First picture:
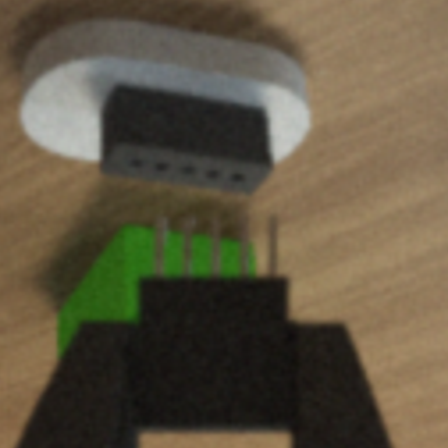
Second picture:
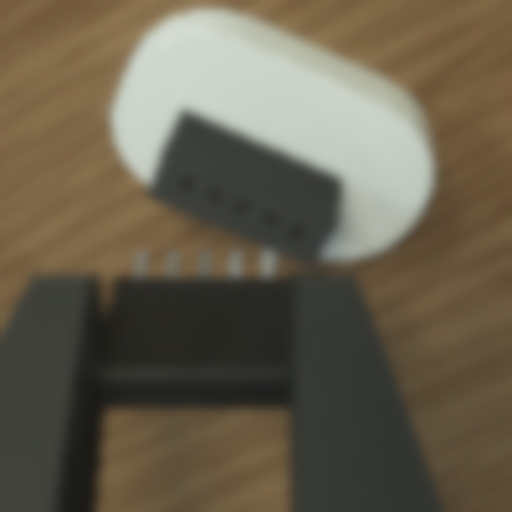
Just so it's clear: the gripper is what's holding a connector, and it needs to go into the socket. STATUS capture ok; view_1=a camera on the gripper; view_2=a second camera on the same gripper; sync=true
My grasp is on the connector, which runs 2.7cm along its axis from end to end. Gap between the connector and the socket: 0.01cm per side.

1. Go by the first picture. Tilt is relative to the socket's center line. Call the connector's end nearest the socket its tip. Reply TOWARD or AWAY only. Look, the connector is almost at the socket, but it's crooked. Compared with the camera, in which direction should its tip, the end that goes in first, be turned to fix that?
AWAY
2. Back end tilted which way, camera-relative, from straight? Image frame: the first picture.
Away from the camera.
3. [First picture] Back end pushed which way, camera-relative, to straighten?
Toward the camera.
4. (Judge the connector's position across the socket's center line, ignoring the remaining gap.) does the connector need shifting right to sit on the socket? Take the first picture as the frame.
no
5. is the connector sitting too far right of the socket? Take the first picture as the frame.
yes
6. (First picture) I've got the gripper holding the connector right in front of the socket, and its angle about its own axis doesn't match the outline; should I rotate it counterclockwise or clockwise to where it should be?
Rotate it 25° clockwise.
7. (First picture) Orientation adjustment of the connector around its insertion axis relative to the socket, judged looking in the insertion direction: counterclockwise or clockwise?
clockwise
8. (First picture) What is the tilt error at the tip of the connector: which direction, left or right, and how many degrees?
Right, 5°
